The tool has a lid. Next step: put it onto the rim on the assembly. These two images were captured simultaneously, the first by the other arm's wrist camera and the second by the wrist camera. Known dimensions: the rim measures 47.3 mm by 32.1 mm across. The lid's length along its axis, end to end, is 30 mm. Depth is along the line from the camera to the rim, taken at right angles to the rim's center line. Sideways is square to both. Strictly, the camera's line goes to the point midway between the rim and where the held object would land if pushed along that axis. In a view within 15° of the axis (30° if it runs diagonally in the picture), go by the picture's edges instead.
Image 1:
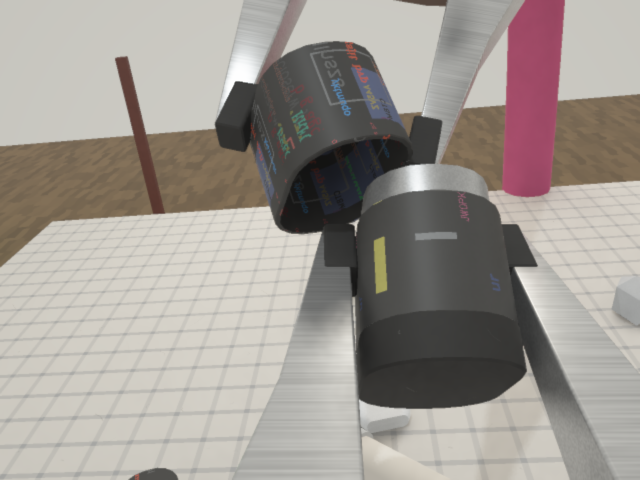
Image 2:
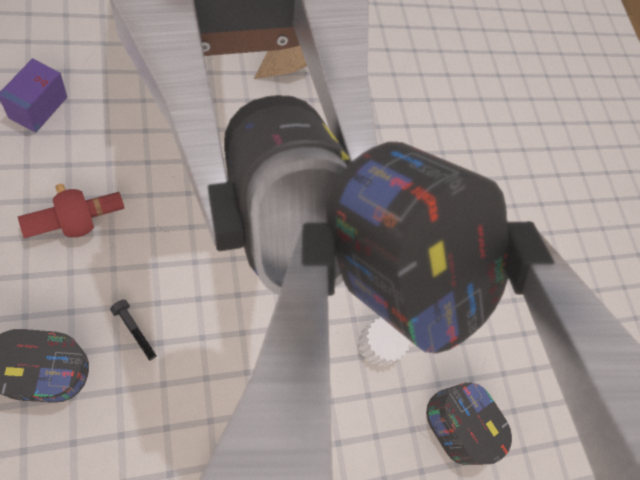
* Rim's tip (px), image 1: (419, 213)
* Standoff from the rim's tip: 5.6 mm

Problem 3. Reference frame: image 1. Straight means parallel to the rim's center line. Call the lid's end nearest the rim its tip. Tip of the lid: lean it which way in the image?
Left
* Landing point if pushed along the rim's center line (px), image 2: (377, 215)
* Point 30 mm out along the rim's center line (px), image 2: (335, 295)
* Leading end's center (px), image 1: (341, 191)

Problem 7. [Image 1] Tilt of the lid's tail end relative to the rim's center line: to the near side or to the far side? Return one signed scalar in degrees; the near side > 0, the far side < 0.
7
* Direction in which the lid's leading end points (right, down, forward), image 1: [0.30, 0.88, -0.37]
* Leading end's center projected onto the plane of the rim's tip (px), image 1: (341, 208)

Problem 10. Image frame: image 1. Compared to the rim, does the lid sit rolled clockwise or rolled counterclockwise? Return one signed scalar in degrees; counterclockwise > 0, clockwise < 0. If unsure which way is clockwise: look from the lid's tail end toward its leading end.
14

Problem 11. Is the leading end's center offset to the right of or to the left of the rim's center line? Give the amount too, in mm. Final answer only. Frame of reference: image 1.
Left, 21.1 mm
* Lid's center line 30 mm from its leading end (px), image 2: (457, 270)
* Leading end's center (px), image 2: (383, 225)

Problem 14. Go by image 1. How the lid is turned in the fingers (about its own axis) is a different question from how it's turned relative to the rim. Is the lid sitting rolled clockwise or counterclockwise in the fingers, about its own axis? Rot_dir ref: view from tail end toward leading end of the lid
Counterclockwise
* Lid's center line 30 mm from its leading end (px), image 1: (309, 105)

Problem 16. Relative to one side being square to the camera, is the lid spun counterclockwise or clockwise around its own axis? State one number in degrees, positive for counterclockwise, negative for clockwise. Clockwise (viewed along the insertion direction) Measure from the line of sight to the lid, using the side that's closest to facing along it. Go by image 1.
25
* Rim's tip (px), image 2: (307, 233)

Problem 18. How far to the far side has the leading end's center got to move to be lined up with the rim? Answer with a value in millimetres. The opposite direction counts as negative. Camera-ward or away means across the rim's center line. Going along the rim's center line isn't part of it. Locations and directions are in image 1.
5.1

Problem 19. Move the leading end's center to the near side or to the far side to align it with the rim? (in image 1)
Far side

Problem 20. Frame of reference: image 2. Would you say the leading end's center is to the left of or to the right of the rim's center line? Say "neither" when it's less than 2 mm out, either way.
Right
